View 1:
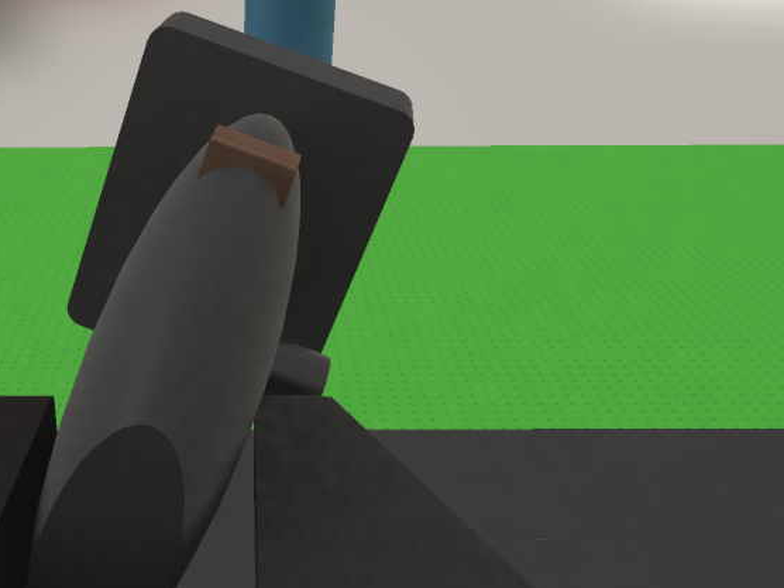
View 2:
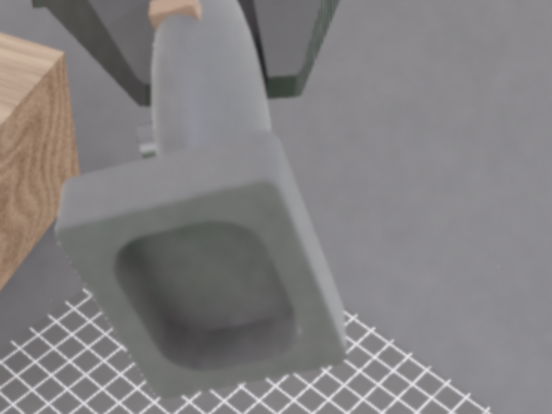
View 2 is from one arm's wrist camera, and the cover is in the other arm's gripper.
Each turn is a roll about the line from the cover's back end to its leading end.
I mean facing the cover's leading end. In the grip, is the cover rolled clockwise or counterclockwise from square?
Counterclockwise

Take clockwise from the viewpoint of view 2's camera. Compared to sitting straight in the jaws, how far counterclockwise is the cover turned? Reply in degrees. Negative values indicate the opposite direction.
19

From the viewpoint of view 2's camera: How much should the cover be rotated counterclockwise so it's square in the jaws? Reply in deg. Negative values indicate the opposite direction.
-19

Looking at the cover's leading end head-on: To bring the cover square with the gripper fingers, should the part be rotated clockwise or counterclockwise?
Clockwise

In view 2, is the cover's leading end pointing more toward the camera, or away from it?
Toward
